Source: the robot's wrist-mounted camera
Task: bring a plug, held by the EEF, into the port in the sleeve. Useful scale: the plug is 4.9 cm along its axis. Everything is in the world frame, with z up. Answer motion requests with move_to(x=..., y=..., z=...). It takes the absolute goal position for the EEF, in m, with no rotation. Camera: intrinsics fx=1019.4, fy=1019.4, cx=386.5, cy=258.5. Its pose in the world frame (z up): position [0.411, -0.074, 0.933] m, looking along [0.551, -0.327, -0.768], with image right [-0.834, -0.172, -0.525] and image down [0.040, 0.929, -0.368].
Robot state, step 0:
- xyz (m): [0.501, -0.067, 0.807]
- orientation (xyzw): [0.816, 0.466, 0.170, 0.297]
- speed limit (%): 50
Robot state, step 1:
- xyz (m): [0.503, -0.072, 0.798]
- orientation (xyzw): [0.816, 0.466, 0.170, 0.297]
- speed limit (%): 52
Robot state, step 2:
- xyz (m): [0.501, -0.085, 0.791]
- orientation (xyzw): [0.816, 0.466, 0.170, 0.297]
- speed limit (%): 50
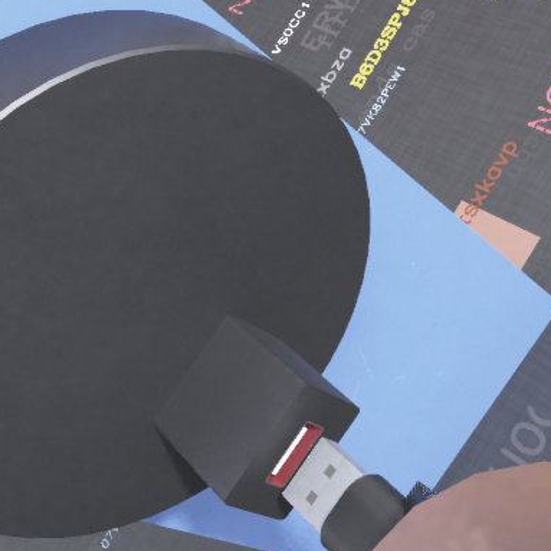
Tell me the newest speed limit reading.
50%
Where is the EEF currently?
[0.501, -0.085, 0.791]
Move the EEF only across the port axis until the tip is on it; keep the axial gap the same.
move_to(x=0.501, y=-0.085, z=0.791)
